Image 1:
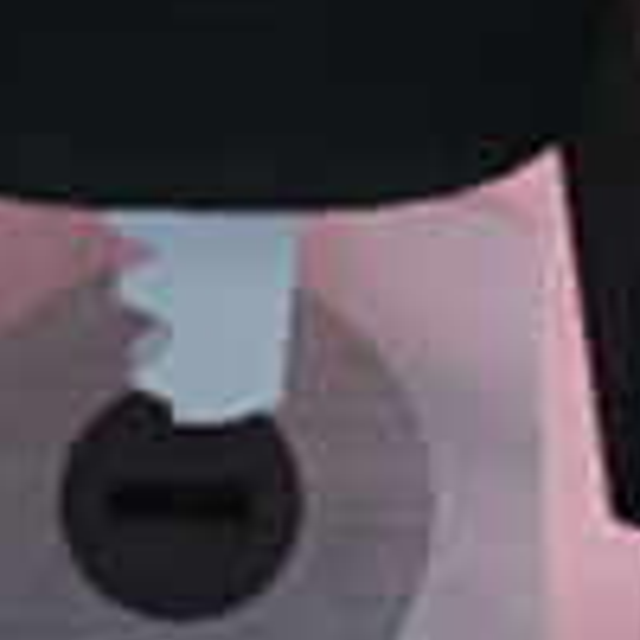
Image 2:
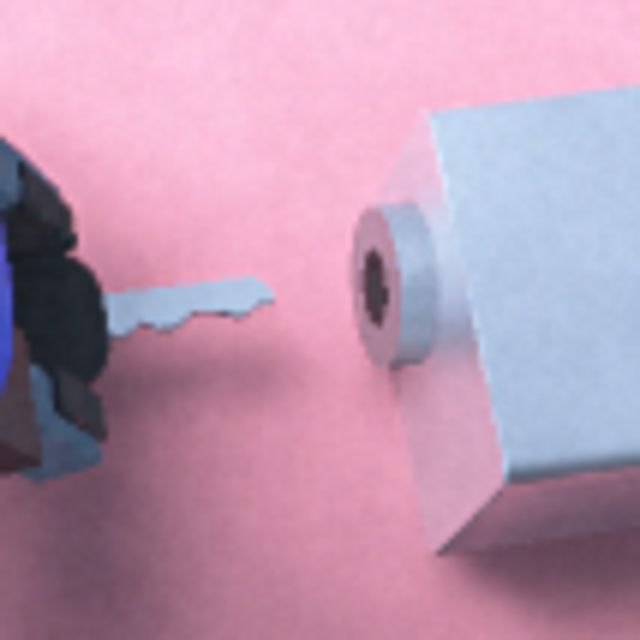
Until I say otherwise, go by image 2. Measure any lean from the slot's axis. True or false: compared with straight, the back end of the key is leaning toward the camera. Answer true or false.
false
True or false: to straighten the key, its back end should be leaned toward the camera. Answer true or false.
true
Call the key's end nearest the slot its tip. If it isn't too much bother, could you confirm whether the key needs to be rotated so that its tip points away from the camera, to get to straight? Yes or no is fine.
Yes
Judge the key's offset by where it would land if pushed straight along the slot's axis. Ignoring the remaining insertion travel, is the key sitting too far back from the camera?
Yes.
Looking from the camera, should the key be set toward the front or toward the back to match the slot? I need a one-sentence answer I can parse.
It should be set toward the front.
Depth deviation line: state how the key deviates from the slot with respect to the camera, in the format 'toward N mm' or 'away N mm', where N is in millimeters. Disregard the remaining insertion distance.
away 0.9 mm
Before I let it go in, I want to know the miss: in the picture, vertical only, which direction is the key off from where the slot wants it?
Up
